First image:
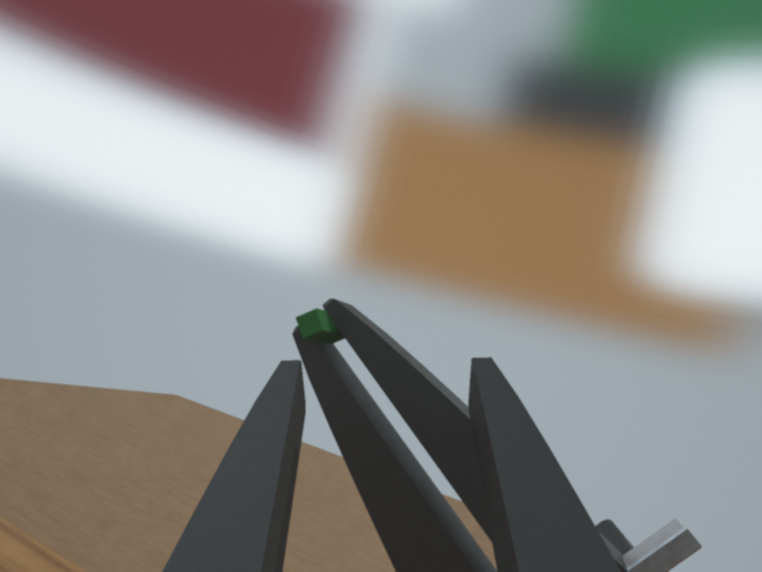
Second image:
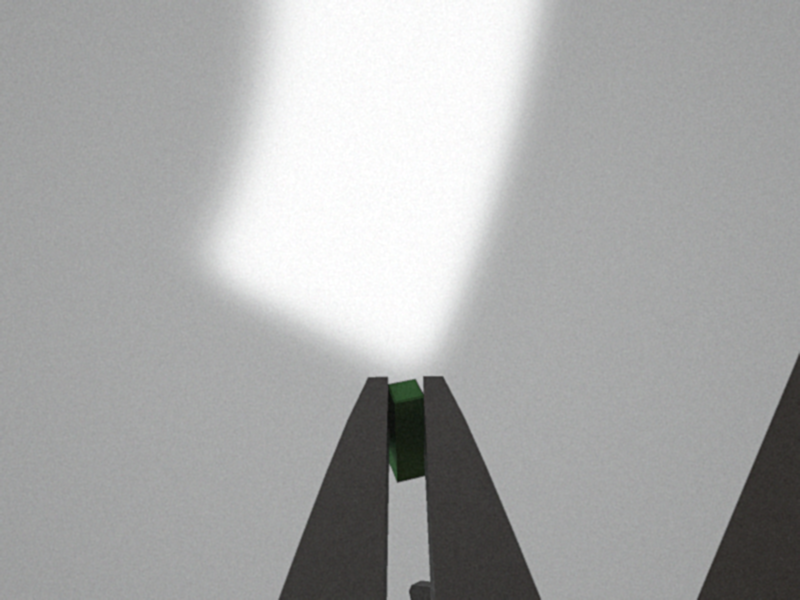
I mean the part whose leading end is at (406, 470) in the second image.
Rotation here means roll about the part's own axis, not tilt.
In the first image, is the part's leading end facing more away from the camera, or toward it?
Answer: Toward
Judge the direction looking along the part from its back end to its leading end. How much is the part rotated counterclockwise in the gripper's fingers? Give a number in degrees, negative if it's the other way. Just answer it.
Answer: 17
